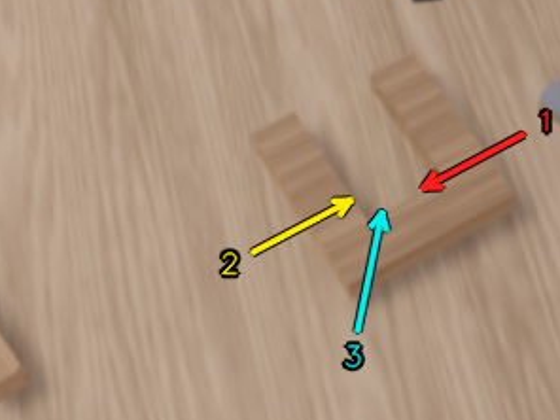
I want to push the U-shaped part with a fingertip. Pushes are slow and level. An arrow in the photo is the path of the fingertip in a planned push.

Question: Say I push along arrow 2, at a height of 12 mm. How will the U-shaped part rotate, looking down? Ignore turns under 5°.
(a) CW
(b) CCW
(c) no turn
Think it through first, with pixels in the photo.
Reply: The push goes from [253, 252] to [350, 200].
In the photo, it goes mostly right.
The center of mass is at [388, 181].
The push's line passes through the center of mass.
Pushing right, through the center of mass, slides it with almost no turn.
Answer: c
